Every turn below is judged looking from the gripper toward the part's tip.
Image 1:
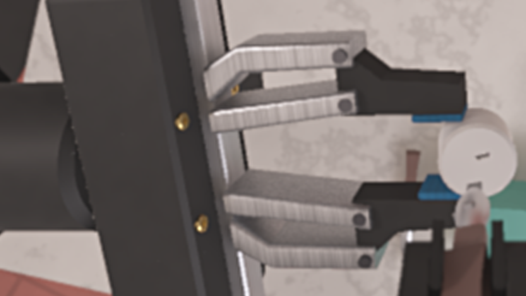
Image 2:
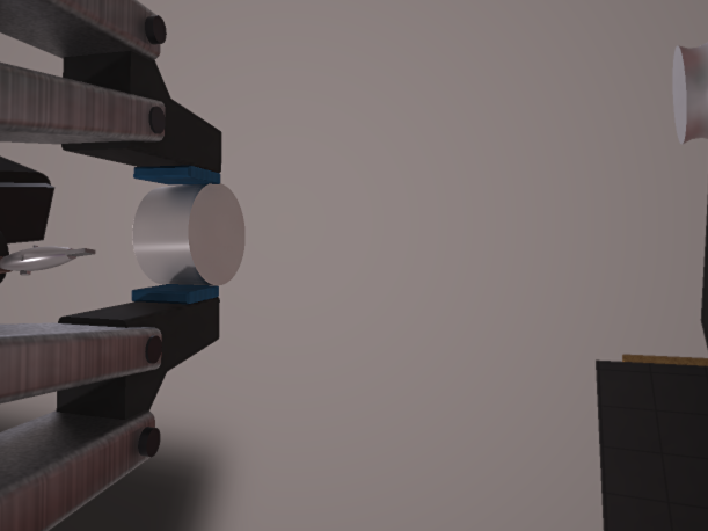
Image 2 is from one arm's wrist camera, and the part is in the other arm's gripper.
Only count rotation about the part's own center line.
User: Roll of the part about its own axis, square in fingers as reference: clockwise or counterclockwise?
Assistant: Counterclockwise
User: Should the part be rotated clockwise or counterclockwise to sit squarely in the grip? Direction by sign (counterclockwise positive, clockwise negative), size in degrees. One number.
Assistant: -13
